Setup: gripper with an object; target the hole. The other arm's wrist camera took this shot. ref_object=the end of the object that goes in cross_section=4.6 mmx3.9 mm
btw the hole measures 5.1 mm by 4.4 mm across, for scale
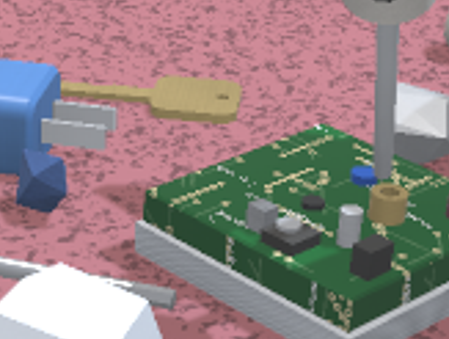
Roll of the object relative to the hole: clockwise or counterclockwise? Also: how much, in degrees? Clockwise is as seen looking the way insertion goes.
Hard to tell from this view: somewhere between 46.0° clockwise and 19.0° counterclockwise. I'd look again from closer, or from another side.
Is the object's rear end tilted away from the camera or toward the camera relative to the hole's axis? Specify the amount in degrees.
Toward, 26.9°
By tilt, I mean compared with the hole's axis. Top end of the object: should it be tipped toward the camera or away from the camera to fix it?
away
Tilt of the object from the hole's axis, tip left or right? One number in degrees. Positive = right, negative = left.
3.8
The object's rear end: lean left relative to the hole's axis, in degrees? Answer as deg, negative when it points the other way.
3.8
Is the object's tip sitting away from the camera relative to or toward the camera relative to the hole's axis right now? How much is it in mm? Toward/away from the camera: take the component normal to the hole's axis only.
Away, 1.7 mm
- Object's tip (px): (382, 173)
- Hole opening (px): (390, 191)
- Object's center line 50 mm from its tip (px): (388, 17)
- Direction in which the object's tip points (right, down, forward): [0.13, 0.49, 0.86]
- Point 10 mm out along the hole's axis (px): (396, 152)
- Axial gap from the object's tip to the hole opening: 3.6 mm
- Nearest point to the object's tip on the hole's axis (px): (392, 177)
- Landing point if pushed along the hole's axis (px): (380, 187)
